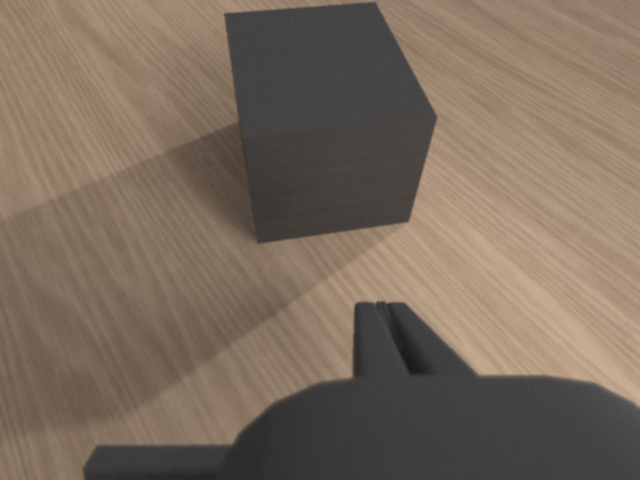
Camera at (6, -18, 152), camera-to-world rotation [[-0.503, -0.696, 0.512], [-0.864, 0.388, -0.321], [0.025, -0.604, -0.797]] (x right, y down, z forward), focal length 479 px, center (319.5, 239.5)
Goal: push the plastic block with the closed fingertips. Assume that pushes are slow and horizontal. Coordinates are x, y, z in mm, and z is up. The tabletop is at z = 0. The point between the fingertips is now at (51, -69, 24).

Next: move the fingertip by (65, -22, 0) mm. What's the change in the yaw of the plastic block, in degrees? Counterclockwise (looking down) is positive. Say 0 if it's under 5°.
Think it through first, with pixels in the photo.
The push goes from (379, 327) to (330, 166).
In the photo, it goes mostly up.
The center of mass is at (318, 119). Projected to the push's height, it's at (317, 125).
The push's line passes through the center of mass.
Pushing up, through the center of mass, slides it with almost no turn.
Answer: 0

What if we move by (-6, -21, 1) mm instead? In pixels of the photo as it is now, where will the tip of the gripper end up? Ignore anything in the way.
(449, 310)

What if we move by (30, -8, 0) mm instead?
(347, 246)

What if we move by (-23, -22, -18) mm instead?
(471, 380)
